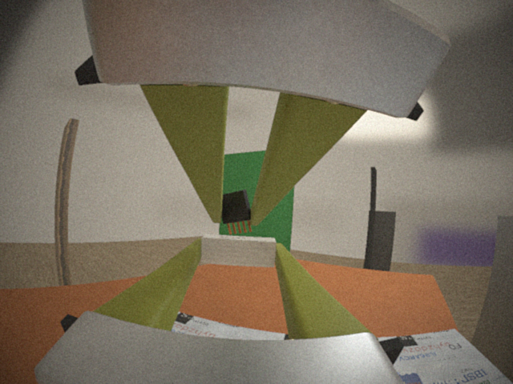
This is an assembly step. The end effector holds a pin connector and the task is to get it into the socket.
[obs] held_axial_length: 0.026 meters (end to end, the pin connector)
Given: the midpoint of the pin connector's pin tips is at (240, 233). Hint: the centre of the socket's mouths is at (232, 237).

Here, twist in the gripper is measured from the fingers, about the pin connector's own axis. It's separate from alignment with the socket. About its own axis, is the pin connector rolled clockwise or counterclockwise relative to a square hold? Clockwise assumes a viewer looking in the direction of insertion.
clockwise
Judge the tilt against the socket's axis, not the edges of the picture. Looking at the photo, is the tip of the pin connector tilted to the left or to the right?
To the right.
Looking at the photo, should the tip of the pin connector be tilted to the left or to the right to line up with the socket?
To the left.
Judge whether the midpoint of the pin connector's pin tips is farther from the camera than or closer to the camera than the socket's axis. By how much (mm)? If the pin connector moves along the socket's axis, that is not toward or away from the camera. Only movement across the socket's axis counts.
Unclear from this view: somewhere between 12.0 mm closer and 0.0 mm. A closer look or another angle would help.
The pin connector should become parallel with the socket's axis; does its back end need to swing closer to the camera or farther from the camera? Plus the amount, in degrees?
closer, 1 degree
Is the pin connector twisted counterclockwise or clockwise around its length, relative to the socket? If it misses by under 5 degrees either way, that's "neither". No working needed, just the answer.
clockwise
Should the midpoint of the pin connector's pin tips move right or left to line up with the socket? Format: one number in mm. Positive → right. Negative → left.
-4.8
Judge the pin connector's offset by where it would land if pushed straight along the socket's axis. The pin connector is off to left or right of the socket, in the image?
Right
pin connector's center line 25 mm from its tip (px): (231, 193)
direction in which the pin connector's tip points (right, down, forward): [0.22, 0.98, 0.03]
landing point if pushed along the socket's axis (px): (240, 239)
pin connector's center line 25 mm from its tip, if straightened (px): (242, 192)
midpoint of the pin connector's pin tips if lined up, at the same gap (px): (232, 231)
